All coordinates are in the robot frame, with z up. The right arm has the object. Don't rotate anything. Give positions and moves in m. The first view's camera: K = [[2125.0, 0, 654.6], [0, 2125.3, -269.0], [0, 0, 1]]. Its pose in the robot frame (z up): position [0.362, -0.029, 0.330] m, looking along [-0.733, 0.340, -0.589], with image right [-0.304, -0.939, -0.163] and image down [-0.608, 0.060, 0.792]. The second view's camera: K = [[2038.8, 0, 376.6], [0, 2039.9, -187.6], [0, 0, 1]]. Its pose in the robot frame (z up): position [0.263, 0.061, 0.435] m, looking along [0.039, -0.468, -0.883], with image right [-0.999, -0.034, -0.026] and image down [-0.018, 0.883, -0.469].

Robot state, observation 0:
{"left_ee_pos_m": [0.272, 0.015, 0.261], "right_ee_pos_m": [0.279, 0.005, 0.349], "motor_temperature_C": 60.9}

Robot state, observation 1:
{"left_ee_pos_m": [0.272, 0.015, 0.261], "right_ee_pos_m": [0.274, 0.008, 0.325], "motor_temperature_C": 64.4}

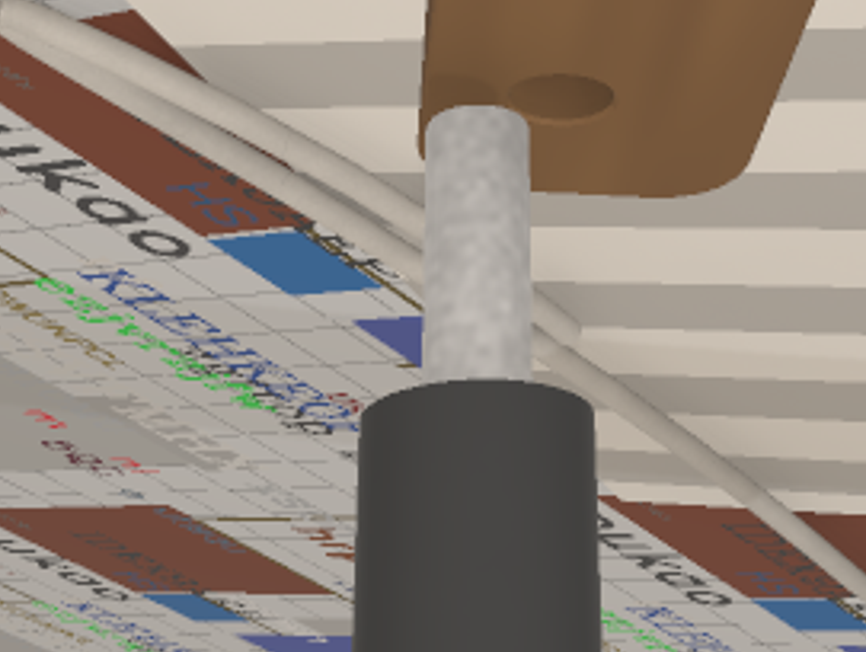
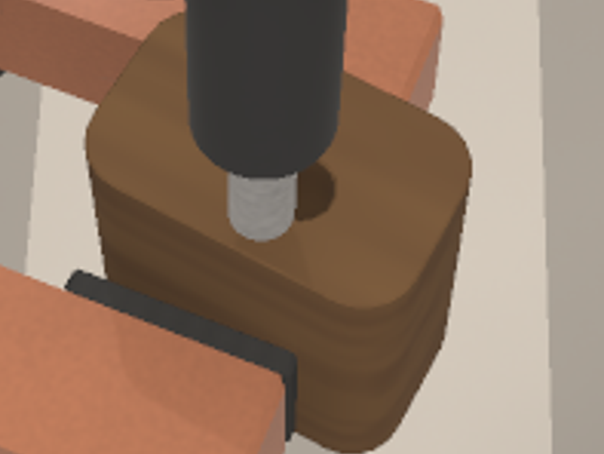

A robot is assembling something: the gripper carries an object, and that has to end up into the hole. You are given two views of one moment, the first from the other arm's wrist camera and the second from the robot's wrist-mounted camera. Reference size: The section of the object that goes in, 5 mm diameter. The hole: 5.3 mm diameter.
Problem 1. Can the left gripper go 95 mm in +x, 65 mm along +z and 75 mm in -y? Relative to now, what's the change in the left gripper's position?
[0.095, -0.075, 0.065]

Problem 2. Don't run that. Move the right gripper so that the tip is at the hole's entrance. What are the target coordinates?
[0.271, 0.005, 0.322]
